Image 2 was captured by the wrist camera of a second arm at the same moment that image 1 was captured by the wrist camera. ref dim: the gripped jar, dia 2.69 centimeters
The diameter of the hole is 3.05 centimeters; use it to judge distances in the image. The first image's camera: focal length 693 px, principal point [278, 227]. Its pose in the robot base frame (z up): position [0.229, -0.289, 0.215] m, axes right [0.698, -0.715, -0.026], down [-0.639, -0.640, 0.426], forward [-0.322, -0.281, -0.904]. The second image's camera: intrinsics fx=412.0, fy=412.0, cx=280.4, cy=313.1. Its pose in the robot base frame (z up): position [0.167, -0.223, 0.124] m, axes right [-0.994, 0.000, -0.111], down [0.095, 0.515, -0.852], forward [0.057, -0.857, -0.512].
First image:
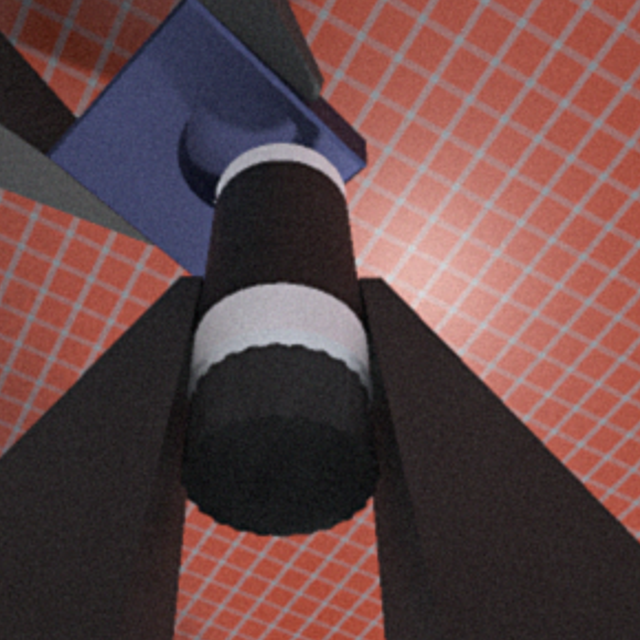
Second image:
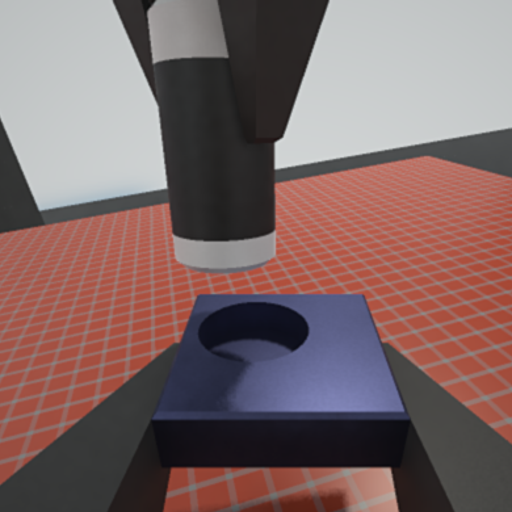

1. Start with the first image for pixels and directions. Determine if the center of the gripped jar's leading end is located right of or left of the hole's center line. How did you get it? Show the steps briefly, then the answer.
Leading end at [281, 195], hole at [241, 159]
Gap along the axis ≈ 16.9 mm
Pushed straight in, it lands at [288, 162]
Its miss has a component of 45.3 px right
Scale that way ≈ 4.32 px/mm
Offset = 45.3 / 4.32 = 10.5 mm
Answer: right
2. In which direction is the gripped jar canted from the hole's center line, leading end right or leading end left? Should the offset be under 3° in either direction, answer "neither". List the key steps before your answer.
Leading end at [281, 195]
50 mm back along its center line: [280, 372]
If it were straight, that would be at [249, 351]
The difference has a component of 35.7 px right
At about 6.68 px/mm, that's 35.7 / 6.68 = 5.3 mm
Its tail end leans asin(5.3 / 50) = 6° that way, so its leading end points left
Answer: left
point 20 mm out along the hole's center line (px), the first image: [228, 199]
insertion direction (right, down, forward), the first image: [0.10, -0.50, 0.86]
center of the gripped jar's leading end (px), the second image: [226, 260]
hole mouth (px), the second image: [253, 328]
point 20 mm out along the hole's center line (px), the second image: [251, 261]
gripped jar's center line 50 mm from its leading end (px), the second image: [213, 43]
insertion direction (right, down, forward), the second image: [0.00, 0.86, 0.51]
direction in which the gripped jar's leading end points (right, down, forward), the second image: [0.01, 0.92, 0.40]
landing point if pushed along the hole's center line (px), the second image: [230, 313]
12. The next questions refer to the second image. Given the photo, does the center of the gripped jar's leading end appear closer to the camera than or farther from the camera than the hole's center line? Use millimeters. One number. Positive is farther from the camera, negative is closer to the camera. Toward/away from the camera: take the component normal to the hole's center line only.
8.7
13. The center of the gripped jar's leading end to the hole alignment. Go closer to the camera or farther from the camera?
closer
